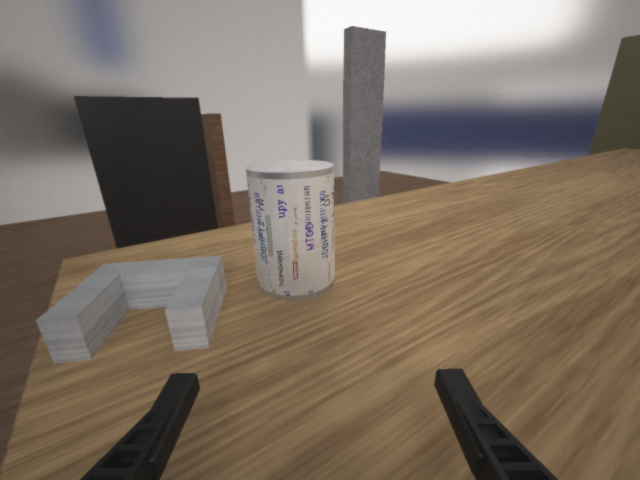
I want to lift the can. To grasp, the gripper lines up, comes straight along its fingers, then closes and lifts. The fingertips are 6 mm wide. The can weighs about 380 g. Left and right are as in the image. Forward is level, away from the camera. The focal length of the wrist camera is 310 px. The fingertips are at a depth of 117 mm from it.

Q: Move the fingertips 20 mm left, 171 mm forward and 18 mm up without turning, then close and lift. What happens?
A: It's held firmly, and lifts cleanly.

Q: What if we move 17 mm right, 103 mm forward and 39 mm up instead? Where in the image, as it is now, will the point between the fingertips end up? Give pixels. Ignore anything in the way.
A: [343, 207]

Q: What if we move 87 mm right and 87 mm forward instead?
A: [454, 270]

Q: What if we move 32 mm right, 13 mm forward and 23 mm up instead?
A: [396, 306]

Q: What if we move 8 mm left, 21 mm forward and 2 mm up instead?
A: [299, 338]

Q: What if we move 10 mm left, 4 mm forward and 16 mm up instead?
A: [288, 337]

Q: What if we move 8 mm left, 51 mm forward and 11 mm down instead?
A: [302, 320]

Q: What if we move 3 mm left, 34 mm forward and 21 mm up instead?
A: [310, 284]
